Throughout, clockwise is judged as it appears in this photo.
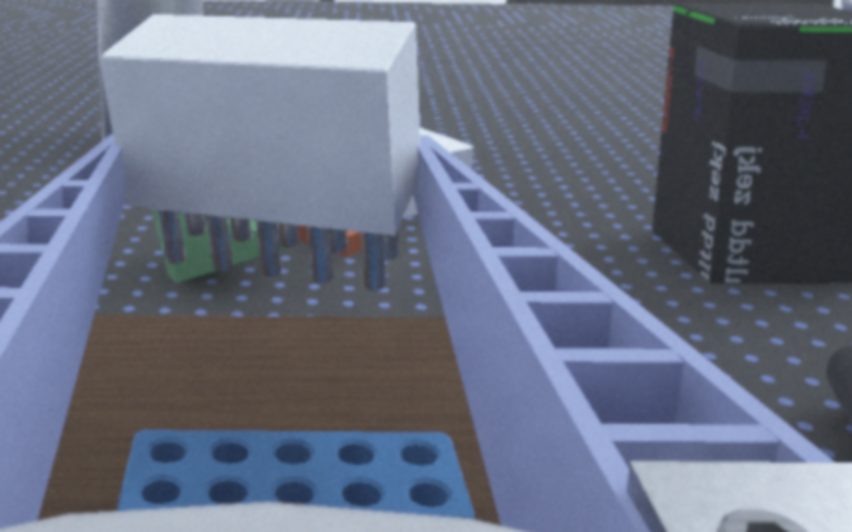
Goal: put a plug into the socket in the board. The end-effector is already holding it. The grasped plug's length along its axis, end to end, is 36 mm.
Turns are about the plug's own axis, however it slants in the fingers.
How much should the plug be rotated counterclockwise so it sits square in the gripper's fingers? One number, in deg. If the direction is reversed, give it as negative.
19.7

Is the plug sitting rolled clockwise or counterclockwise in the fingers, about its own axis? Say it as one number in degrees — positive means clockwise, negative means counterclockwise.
19.7
